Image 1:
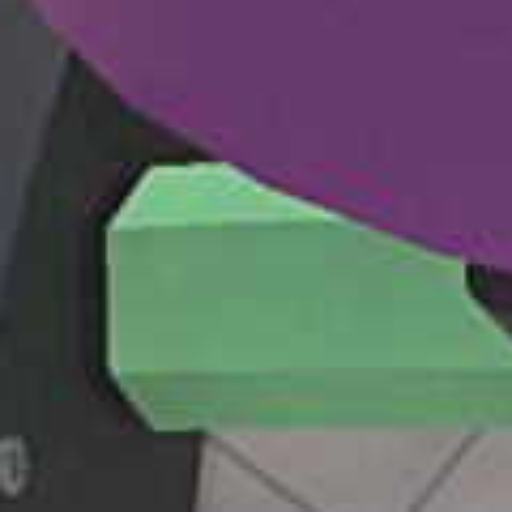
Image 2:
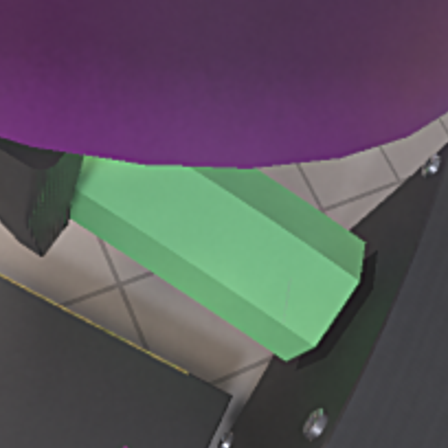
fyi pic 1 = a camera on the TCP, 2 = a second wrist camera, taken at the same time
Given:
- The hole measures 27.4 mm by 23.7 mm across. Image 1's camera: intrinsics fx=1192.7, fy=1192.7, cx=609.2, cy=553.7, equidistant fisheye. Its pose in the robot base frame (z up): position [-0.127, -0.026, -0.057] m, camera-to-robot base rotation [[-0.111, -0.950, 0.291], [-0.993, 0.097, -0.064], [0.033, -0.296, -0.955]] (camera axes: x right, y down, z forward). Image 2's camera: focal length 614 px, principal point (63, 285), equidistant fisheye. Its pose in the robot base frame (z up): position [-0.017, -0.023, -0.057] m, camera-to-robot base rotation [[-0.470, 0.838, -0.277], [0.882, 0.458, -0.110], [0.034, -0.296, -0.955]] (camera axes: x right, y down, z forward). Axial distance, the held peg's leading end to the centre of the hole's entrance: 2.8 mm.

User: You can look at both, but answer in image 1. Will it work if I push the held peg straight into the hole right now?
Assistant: Yes. It's lined up and straight, so slide it straight in.
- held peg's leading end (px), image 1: (150, 299)
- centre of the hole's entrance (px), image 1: (126, 300)
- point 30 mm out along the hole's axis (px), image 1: (417, 293)
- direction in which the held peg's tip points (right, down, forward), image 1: [-1.00, -0.01, -0.03]
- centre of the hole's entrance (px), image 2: (337, 311)
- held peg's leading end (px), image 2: (325, 302)
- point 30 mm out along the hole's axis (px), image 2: (204, 221)
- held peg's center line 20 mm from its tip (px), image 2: (237, 242)
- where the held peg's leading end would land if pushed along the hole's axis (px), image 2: (337, 310)
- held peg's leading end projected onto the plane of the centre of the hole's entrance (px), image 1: (125, 300)

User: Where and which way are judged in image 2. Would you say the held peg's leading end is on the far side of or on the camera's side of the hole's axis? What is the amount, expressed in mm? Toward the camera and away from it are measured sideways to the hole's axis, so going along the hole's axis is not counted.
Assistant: camera's side, 0.1 mm
